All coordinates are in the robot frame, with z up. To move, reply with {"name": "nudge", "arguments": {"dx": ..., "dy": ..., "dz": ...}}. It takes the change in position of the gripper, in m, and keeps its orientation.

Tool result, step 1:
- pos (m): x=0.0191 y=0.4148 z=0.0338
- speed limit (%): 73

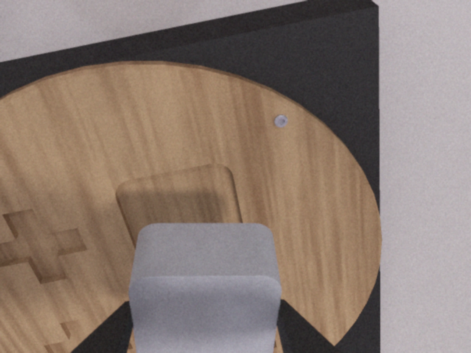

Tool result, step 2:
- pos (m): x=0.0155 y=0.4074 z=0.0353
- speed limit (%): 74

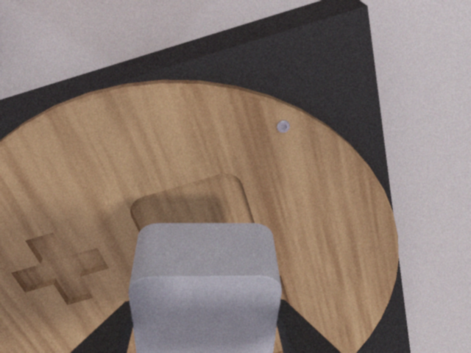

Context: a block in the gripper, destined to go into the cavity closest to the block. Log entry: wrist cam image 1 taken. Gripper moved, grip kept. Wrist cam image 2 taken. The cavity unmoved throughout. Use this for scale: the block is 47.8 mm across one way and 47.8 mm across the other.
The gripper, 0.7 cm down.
{"name": "nudge", "arguments": {"dx": 0.0000, "dy": 0.0000, "dz": -0.0070}}
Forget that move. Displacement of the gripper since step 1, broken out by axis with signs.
x=-0.0036 y=-0.0074 z=0.0015
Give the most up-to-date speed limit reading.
74%
